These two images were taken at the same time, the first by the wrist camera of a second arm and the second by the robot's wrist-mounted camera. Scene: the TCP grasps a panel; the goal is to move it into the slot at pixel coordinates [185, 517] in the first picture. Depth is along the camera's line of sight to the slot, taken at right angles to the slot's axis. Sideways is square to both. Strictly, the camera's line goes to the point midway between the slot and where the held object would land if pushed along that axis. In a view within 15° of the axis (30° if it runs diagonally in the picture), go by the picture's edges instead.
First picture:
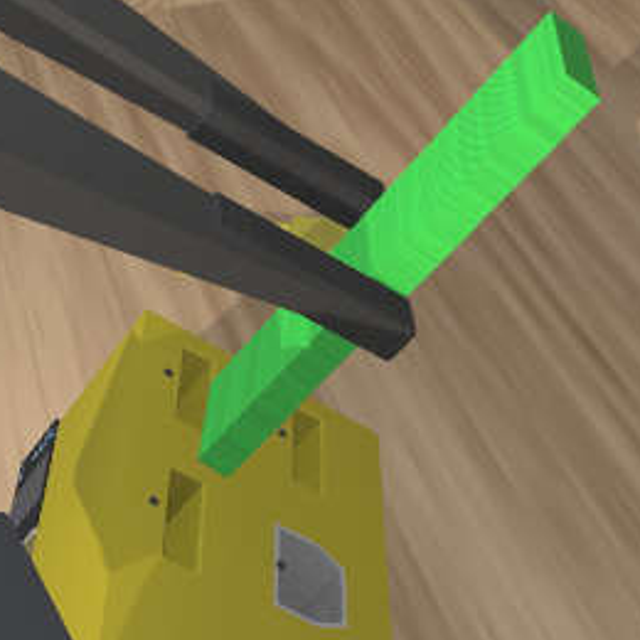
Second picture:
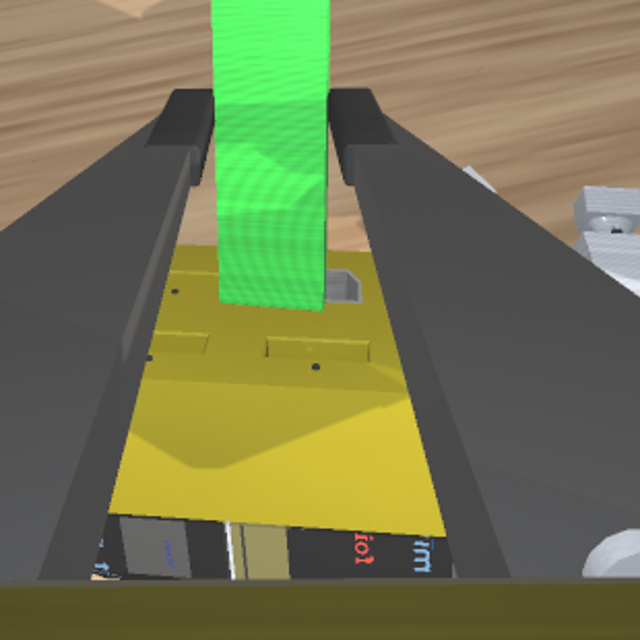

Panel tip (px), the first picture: (218, 429)
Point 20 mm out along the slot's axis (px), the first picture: (245, 450)
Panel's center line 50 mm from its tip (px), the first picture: (395, 242)
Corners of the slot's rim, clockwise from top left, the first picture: (173, 466), (204, 482), (197, 571), (164, 555)
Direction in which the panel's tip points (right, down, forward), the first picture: [-0.54, 0.62, 0.57]
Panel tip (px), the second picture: (273, 299)
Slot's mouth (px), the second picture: (317, 348)
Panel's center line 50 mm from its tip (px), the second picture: (272, 85)
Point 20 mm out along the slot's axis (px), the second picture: (317, 273)
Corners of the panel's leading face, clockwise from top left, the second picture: (225, 288), (326, 296), (323, 311), (219, 303)
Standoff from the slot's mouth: 14.0 mm
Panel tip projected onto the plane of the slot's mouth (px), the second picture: (273, 352)
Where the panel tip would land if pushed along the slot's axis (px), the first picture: (177, 475)

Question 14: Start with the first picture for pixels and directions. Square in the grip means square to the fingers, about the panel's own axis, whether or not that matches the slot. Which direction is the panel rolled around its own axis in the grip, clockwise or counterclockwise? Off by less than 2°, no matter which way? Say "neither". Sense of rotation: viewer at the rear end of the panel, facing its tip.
Clockwise

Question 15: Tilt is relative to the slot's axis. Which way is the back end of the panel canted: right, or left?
It's canted right.

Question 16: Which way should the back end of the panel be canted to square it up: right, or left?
It should be canted left.

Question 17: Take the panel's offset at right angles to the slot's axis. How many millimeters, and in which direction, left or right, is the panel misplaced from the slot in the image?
6.1 mm, left

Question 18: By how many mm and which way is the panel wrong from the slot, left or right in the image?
6.1 mm left

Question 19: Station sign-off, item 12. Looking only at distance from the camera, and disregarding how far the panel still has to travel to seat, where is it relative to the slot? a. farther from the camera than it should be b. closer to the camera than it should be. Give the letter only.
a

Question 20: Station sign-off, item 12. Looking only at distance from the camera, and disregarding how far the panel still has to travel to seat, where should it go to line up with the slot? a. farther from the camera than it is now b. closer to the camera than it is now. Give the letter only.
b

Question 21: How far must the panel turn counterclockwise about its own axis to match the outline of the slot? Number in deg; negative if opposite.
4
